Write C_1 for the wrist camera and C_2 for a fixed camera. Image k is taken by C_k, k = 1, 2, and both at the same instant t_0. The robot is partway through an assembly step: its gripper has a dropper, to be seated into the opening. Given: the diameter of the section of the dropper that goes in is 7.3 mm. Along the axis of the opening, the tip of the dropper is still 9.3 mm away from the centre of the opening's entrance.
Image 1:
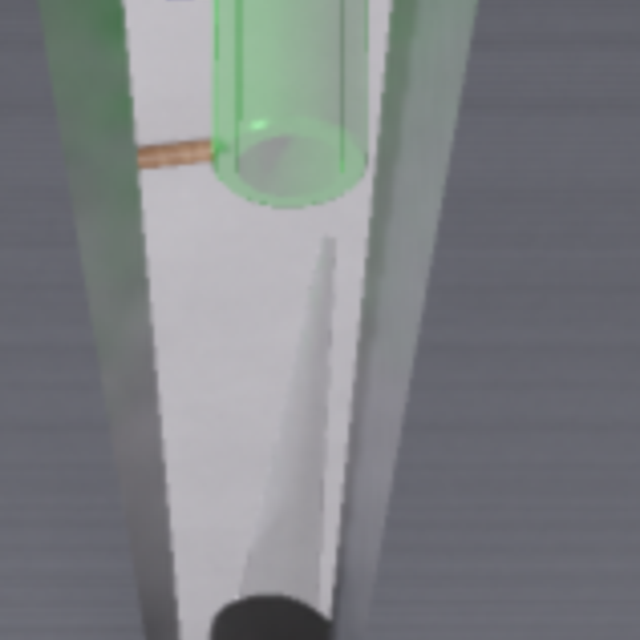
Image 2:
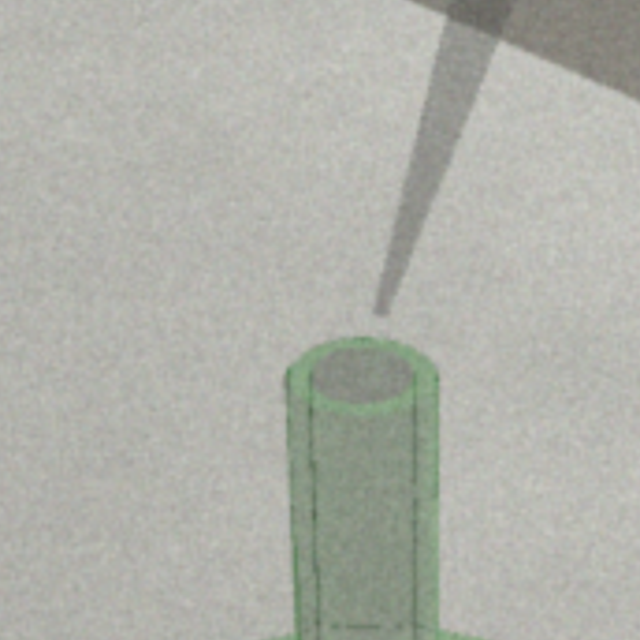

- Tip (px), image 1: (328, 242)
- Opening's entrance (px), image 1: (290, 166)
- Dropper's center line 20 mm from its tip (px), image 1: (306, 399)
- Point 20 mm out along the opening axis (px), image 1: (290, 357)
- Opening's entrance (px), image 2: (361, 375)
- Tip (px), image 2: (379, 313)
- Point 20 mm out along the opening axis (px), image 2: (357, 195)
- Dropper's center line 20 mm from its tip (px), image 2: (441, 125)
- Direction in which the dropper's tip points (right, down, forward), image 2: [-0.29, 0.83, 0.48]
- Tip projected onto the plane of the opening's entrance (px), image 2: (381, 395)
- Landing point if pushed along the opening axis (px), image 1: (328, 153)
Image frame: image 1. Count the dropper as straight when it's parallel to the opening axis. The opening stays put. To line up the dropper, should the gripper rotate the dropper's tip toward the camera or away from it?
Rotate the tip 17.4° toward the camera.
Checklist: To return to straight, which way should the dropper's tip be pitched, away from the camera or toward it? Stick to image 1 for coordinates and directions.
The tip should be pitched 17.4° toward the camera.
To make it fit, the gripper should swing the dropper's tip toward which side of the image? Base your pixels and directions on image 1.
Left
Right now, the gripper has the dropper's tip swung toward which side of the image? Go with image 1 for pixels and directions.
Right
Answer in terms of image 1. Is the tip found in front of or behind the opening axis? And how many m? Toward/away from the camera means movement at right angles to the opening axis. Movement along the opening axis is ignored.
0.0021 m in front
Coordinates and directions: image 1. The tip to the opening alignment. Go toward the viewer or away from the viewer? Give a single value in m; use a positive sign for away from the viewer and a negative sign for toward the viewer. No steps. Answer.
0.0021
